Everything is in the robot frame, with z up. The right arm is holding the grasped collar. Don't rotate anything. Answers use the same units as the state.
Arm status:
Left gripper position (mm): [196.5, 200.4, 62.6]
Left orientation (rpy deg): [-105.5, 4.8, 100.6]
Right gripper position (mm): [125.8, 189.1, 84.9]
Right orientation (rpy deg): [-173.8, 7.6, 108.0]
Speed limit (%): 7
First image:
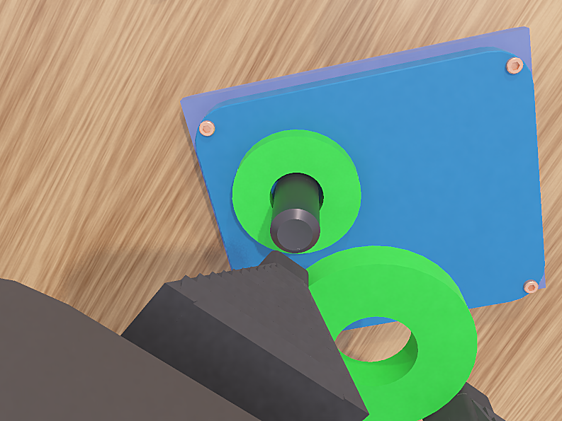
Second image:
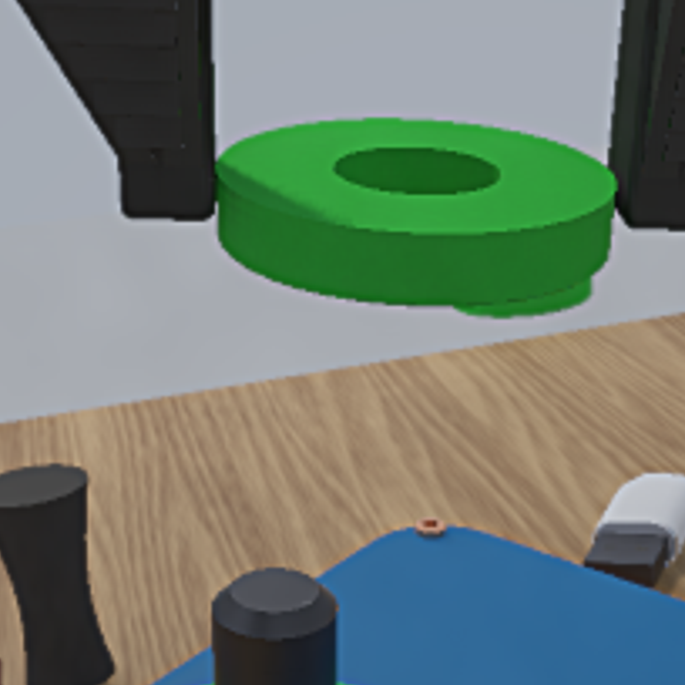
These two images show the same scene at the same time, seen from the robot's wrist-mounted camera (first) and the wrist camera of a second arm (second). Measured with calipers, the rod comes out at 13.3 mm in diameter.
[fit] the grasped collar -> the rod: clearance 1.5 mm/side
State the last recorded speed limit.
7%

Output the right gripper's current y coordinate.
189.1 mm
